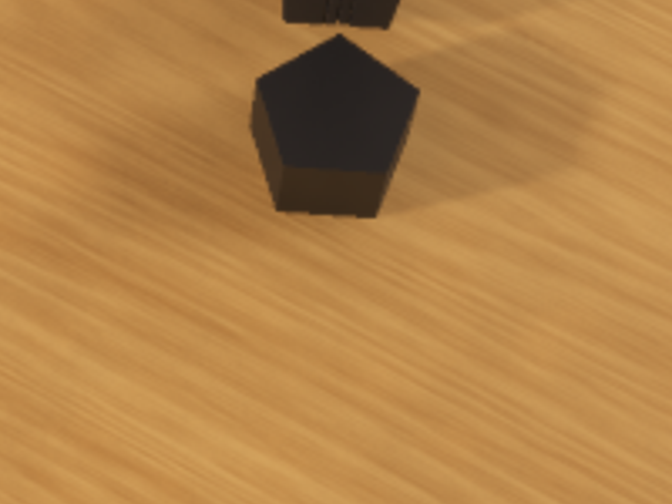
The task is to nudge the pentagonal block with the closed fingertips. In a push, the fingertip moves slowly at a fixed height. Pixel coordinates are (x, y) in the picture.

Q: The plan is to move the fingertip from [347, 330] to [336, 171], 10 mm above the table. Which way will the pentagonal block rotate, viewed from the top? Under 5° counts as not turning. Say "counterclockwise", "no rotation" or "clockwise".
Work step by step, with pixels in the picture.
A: In the picture, it goes mostly up.
The center of mass is at [332, 131].
The push's line passes through the center of mass.
Pushing up, through the center of mass, slides it with almost no turn.
Answer: no rotation
